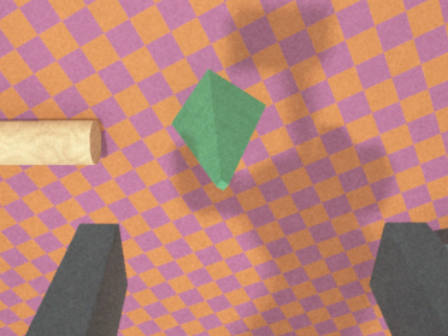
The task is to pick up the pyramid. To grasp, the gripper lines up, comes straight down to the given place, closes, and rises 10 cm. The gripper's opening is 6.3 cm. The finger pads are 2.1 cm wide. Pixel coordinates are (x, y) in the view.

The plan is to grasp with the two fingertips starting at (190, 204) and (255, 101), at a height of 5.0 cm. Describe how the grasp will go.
It's held firmly, and lifts cleanly.
